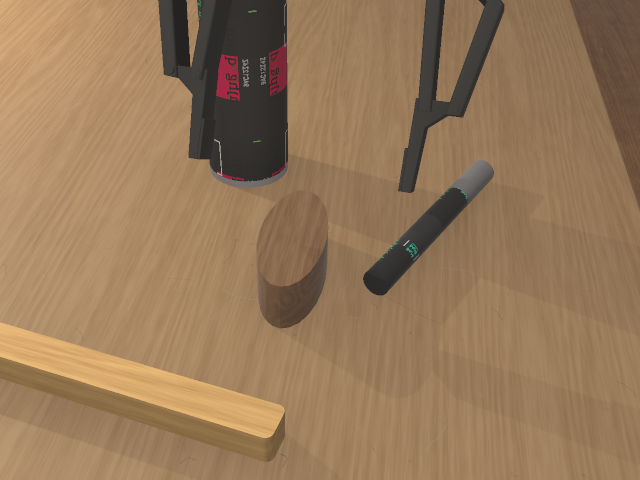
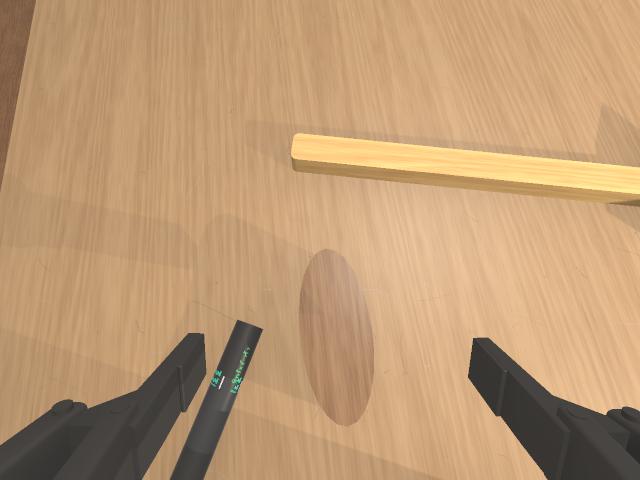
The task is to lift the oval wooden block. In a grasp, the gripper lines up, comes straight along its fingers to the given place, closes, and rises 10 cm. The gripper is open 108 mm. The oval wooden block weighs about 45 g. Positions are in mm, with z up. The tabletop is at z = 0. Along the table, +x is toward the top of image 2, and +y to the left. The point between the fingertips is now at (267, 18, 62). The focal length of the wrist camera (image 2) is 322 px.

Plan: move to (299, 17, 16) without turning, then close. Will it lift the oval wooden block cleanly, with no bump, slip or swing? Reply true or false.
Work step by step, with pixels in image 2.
Open fingertips: (239, 290) and (427, 294)
Their height above the table: 16 mm
Way in: clear.
The fingers overlap it by 21 mm from their tips.
Width at the pads: 37 mm
Once gripped, the pads press on it about 5° from head-on.
Weight: about 45 g
Center of mass: (334, 331)
The pads can hold that.
Answer: true

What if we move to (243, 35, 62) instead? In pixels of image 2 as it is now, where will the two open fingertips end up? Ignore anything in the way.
(154, 420) and (435, 423)

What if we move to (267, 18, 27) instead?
(227, 351) and (438, 354)
